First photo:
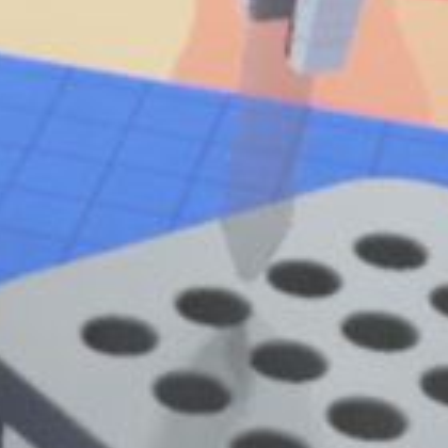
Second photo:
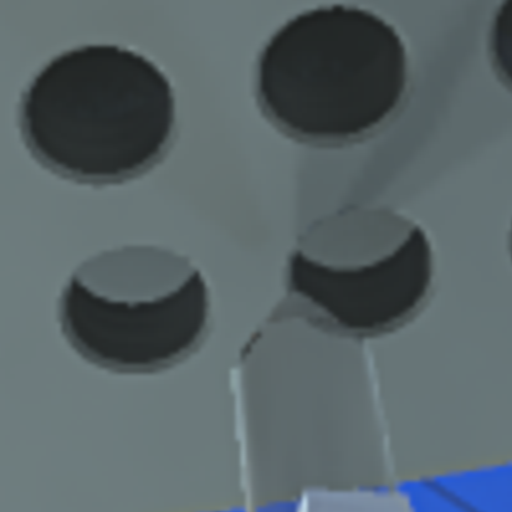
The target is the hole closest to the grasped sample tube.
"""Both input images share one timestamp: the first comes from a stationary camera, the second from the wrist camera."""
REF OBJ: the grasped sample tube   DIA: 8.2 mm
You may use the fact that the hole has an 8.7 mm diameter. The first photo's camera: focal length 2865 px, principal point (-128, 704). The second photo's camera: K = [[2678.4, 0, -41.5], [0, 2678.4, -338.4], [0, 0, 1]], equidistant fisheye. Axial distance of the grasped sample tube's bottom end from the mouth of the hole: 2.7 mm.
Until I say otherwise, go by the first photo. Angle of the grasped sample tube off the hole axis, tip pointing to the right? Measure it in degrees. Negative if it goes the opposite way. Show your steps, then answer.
Tip at (246, 278)
30 mm back along its center line: (283, 41)
If it were straight, that would be at (281, 41)
The difference has a component of 1.5 px to the right
At about 9.05 px/mm, that's 1.5 / 9.05 = 0.2 mm
Its rear end leans asin(0.2 / 30) = 0° that way
Answer: 0
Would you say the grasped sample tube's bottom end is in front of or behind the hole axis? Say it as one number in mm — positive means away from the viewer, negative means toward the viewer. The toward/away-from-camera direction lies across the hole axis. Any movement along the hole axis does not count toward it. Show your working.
The first photo: tip at (246, 278), hole at (213, 306)
The second photo: tip at (293, 306), hole at (363, 273)
Let g be the gap along the axis, d the offset away from the first photo's camera, and s the offset to the right in the first photo
s ≈ 3.4 mm
In the first photo it looks 3.7 mm out along the axis: 0.87 g + 0.5 d = 3.7
In the second photo it looks -4.5 mm across the axis (right is positive): -0.71 d - 0.7 s = -4.5
Solving: g = 2.5 mm, d = 3.0 mm
Answer: 3.0
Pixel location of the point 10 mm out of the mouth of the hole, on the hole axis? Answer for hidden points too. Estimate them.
(223, 231)
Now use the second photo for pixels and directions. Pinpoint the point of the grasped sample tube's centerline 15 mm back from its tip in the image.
(315, 453)
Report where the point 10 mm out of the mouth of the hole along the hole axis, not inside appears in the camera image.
(381, 365)
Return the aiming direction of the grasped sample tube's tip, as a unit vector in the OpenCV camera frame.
[0.03, -0.33, 0.94]
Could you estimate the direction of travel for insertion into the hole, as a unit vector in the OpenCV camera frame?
[0.02, -0.33, 0.94]
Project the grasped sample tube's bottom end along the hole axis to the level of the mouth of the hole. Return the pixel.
(290, 283)
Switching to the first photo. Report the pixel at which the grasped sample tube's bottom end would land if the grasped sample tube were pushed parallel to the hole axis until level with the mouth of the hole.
(243, 297)
